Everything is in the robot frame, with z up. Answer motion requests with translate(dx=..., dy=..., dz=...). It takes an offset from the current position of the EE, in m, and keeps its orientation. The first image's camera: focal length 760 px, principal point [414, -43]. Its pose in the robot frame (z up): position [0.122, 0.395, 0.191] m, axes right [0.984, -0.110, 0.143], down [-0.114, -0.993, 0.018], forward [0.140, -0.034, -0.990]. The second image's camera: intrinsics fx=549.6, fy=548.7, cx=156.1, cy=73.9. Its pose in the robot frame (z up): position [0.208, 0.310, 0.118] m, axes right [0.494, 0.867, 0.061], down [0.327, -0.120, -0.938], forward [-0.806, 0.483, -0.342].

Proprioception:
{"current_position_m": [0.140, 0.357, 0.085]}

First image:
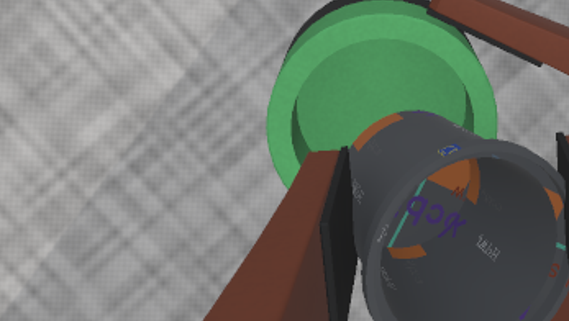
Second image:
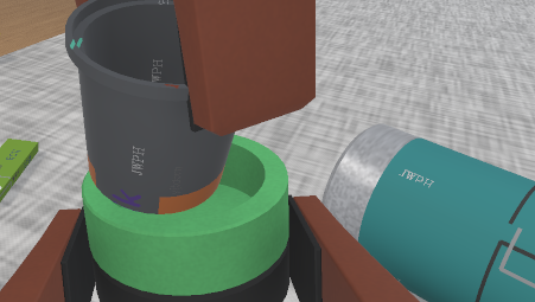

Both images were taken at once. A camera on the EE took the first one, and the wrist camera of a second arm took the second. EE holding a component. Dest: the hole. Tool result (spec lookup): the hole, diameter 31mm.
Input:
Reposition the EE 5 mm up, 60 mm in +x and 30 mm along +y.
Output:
translate(dx=0.060, dy=0.030, dz=0.005)
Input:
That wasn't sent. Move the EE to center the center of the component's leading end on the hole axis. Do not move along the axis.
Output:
translate(dx=-0.003, dy=0.007, dz=0.001)
